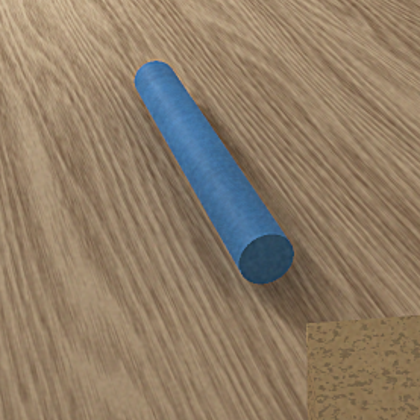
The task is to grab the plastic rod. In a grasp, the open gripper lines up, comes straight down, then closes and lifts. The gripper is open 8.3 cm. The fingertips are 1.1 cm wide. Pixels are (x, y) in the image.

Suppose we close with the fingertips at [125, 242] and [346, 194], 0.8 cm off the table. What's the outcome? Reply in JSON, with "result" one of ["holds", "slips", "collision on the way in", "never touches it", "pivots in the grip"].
{"result": "holds"}
